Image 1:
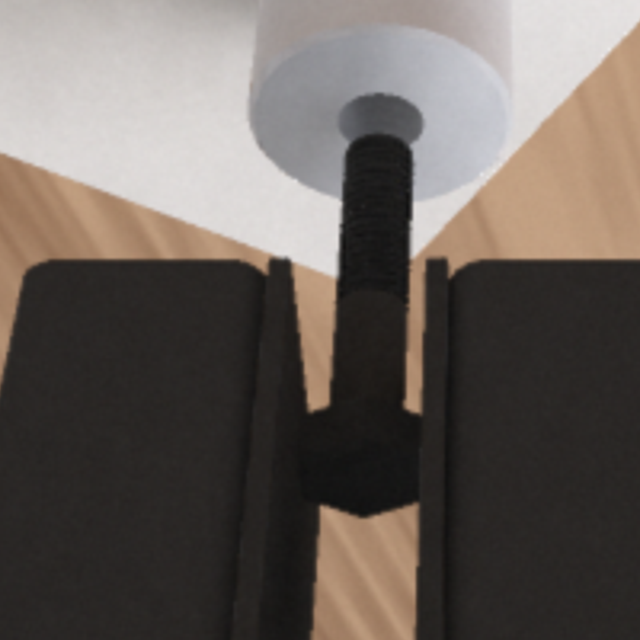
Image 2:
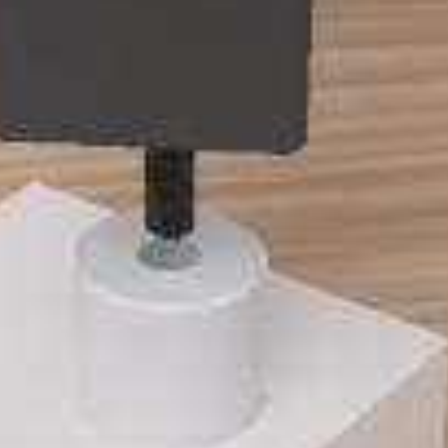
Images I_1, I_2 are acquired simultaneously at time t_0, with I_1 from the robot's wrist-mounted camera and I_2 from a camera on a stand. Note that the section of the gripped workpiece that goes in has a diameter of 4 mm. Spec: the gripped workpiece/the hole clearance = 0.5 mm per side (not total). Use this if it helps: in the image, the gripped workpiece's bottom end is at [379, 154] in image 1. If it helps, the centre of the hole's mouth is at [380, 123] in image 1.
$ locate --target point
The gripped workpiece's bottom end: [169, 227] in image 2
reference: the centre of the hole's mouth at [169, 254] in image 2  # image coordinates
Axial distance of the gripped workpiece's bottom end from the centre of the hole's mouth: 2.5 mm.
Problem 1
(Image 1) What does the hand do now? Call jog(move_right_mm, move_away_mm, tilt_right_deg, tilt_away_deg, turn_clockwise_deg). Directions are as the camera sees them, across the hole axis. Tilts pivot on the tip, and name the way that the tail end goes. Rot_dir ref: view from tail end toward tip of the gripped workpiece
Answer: jog(0.0, 0.1, 0, 0, 0)
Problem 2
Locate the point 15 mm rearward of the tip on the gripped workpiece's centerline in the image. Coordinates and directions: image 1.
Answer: [368, 373]
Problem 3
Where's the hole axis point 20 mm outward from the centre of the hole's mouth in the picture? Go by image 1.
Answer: [366, 415]
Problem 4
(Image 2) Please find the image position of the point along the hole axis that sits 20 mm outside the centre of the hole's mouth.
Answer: [169, 20]
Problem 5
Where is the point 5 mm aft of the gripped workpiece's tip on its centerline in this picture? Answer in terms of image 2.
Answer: [169, 170]
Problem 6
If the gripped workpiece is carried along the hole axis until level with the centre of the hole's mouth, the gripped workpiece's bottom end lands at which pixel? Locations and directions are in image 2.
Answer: [169, 254]
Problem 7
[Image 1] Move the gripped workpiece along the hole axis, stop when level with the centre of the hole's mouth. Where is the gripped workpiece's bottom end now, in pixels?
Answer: [381, 122]
